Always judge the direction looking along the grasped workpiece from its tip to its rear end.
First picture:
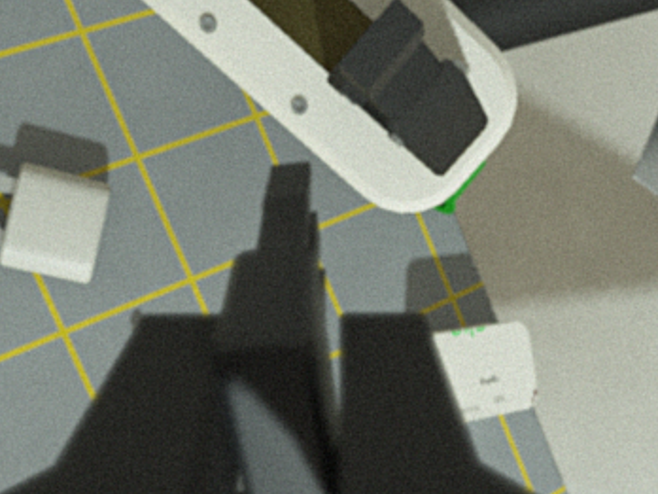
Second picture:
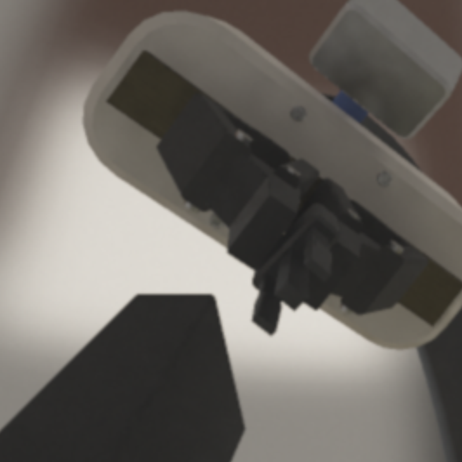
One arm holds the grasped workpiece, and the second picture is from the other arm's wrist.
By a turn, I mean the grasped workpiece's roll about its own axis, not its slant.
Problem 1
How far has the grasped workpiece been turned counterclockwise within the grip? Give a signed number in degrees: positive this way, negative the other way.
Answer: -6

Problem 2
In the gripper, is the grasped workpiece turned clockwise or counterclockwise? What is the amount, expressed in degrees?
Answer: Clockwise, 6°

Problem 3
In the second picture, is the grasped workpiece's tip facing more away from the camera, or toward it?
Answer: Toward

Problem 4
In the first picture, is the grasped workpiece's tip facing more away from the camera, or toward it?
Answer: Away
